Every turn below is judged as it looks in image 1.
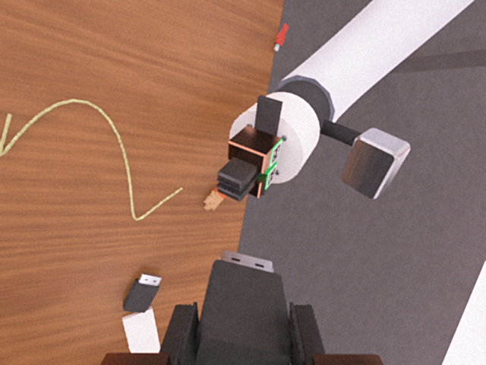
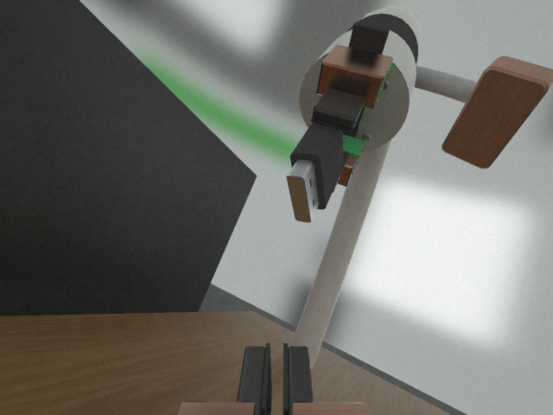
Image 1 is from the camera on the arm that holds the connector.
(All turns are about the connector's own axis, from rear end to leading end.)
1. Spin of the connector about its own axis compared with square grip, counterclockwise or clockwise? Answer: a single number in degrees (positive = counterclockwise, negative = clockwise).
-17

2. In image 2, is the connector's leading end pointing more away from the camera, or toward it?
Toward

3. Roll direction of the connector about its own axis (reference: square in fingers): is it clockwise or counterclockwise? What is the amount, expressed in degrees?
Clockwise, 17°
